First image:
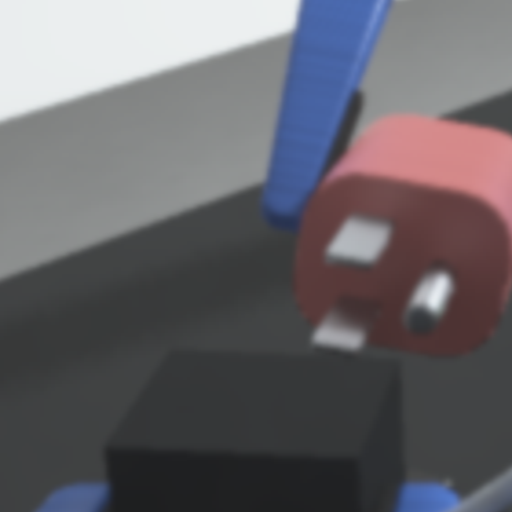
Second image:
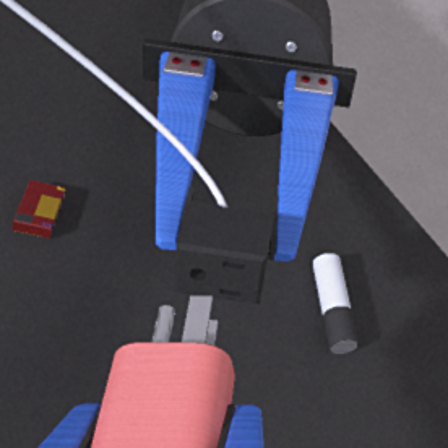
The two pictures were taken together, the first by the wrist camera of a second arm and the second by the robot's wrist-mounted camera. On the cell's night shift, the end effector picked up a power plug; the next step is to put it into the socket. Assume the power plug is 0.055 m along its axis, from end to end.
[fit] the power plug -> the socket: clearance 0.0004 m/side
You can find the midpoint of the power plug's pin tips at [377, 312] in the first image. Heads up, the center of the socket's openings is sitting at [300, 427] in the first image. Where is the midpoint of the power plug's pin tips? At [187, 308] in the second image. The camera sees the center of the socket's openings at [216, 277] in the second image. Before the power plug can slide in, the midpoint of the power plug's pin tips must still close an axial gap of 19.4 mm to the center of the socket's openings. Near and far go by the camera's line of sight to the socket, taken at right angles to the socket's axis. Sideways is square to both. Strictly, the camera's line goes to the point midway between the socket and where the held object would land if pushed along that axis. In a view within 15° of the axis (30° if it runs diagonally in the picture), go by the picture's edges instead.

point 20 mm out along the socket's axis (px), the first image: [341, 343]
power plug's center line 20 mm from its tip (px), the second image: [175, 370]
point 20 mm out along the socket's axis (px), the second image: [204, 324]
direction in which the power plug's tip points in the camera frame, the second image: [0.00, -0.73, 0.68]
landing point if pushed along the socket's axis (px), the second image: [200, 262]
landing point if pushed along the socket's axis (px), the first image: [340, 391]
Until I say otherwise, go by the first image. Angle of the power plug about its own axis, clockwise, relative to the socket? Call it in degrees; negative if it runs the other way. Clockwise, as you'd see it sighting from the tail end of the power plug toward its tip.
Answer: -10
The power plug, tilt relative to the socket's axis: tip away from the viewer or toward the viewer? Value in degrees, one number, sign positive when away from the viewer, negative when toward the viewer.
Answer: -9
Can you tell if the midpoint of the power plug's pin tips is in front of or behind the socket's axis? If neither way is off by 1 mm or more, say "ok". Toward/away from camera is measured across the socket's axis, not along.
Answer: in front
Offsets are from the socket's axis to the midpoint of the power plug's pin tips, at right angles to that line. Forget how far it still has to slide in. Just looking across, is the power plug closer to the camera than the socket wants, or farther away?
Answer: closer
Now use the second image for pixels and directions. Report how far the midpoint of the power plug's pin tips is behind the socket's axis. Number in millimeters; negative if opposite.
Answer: -4.7
